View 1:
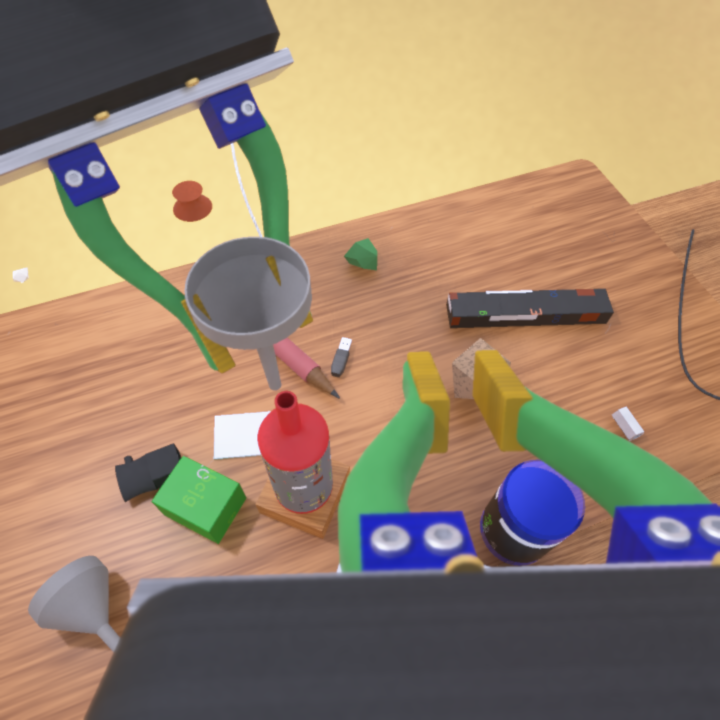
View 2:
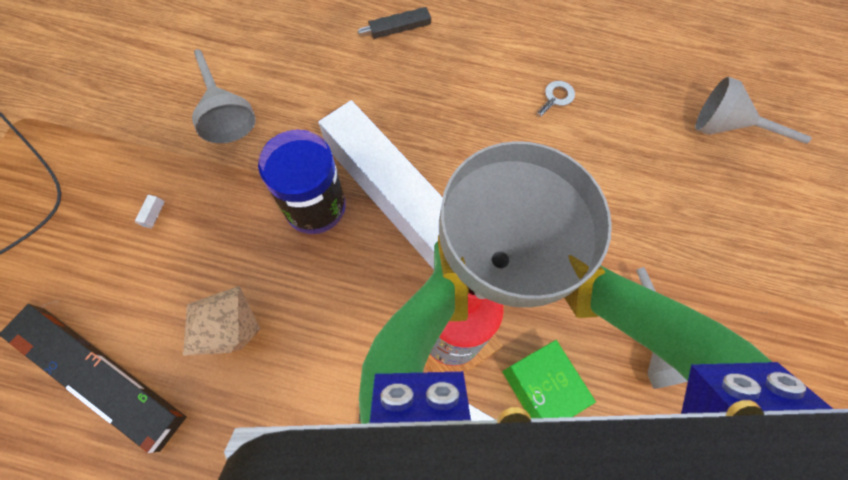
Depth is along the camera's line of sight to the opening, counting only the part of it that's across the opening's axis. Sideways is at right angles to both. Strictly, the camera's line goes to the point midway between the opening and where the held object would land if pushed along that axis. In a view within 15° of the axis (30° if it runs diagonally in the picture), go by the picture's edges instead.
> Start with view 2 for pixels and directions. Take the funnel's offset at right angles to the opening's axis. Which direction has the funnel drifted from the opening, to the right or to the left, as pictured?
It has drifted to the right.
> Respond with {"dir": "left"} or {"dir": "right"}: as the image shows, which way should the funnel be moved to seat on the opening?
{"dir": "left"}
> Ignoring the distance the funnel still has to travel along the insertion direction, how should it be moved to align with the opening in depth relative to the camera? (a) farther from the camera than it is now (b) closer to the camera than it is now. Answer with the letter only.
a
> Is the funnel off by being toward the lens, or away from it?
Toward the lens, 4.3 mm.
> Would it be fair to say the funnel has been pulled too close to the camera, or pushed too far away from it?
pulled
